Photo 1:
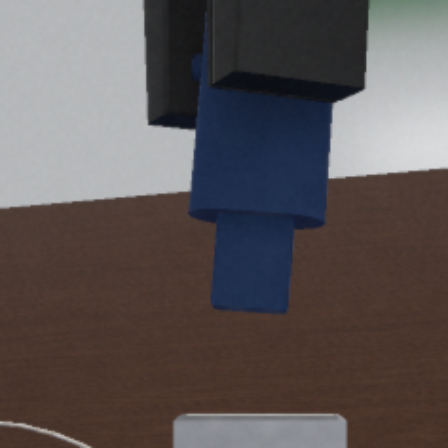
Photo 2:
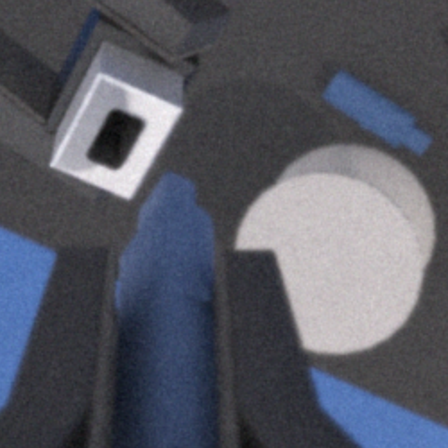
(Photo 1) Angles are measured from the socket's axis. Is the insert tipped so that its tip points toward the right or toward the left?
Its tip points toward the left.
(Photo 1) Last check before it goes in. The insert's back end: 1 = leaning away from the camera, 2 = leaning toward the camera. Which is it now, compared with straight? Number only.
1
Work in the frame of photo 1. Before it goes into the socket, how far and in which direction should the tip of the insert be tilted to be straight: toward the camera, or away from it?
2.4° away from the camera
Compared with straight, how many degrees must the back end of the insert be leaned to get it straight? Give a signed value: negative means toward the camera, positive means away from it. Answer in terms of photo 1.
-2.4°
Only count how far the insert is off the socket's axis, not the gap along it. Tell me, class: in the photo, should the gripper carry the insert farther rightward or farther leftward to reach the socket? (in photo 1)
It should carry it farther rightward.
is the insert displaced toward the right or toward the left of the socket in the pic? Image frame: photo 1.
toward the left
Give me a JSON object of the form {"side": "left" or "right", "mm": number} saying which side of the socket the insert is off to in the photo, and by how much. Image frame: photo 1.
{"side": "left", "mm": 0.9}
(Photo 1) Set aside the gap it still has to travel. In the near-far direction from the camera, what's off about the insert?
It's too far from the camera.
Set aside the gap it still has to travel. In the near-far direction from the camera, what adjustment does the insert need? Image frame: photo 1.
Move it nearer the camera.
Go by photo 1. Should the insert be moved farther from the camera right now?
No
